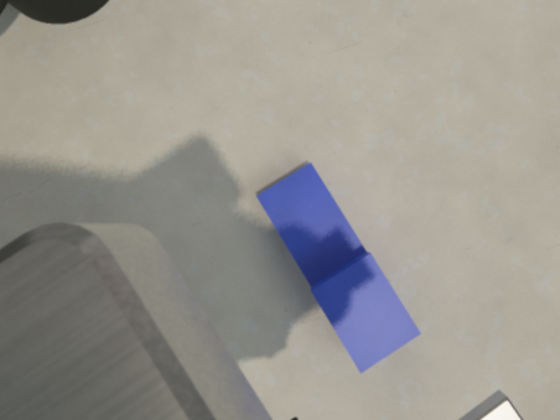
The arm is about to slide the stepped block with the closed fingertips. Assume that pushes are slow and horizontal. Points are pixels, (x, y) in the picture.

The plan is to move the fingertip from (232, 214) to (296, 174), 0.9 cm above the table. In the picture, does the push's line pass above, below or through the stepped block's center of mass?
Above it

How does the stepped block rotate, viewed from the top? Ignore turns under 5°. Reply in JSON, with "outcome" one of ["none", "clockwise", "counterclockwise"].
{"outcome": "clockwise"}
